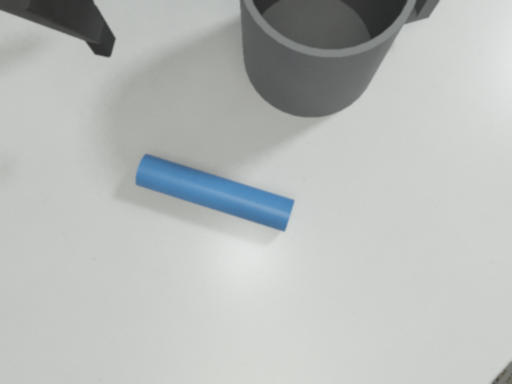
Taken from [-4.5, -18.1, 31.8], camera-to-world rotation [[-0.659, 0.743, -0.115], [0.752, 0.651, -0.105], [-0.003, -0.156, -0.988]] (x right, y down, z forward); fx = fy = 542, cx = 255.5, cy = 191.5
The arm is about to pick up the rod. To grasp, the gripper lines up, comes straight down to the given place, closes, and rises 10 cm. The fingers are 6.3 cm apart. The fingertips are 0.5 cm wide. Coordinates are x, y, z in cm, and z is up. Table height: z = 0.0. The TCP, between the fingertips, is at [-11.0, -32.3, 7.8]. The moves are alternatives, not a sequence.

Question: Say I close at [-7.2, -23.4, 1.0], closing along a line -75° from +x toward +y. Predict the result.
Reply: A finger hits the rod on the way in.

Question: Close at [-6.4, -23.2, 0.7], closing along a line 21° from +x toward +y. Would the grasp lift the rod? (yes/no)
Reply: yes

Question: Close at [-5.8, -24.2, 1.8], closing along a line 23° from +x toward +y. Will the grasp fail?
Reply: Yes

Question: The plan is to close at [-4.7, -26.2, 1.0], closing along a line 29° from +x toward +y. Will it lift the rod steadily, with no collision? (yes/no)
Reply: yes

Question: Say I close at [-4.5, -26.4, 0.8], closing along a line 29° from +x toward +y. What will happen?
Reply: It's held firmly, and lifts cleanly.

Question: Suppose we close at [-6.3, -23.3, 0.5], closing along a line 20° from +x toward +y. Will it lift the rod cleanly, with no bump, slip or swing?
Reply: Yes.
